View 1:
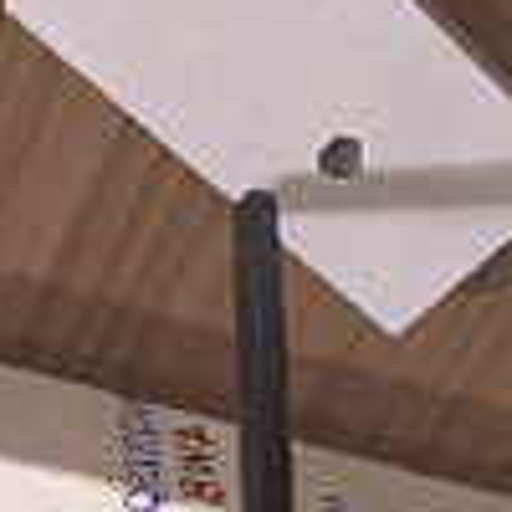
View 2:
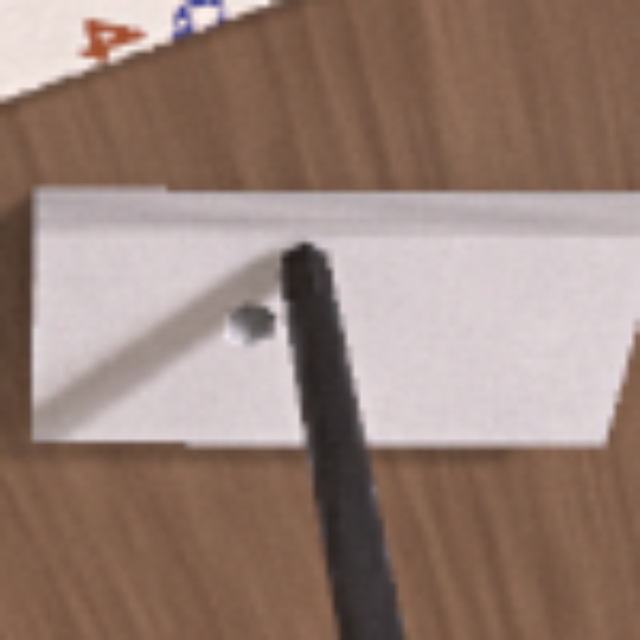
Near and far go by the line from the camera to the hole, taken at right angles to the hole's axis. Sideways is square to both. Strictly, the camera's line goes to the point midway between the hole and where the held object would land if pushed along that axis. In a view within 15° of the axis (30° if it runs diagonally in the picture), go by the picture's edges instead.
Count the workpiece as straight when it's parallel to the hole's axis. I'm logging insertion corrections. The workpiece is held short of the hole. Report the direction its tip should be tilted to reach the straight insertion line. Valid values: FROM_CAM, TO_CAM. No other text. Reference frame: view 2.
TO_CAM
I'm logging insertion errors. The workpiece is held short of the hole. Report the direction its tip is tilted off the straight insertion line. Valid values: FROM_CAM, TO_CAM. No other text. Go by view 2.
FROM_CAM
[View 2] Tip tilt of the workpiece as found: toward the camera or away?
As found, the tip is tilted 7° away from the camera.
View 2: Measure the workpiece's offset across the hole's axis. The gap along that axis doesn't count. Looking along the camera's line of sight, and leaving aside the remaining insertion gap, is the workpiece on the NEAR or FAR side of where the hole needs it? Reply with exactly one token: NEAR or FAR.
NEAR
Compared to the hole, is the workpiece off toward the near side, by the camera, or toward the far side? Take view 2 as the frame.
Toward the near side, 8 mm.
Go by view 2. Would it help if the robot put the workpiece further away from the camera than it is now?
Yes
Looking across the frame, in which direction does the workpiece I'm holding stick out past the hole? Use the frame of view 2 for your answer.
To the right.
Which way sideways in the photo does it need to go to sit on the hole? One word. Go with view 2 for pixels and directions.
left
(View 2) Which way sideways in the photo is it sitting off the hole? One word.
right
